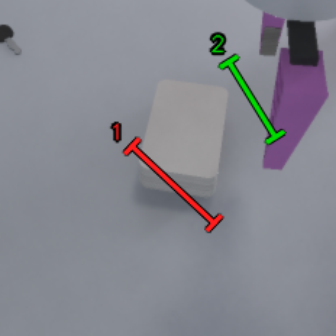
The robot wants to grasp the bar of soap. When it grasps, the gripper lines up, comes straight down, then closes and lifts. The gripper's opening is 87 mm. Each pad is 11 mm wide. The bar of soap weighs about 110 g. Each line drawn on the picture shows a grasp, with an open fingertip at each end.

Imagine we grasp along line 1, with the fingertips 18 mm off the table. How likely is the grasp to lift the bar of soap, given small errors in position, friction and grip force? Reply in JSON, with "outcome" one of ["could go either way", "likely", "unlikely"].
{"outcome": "unlikely"}
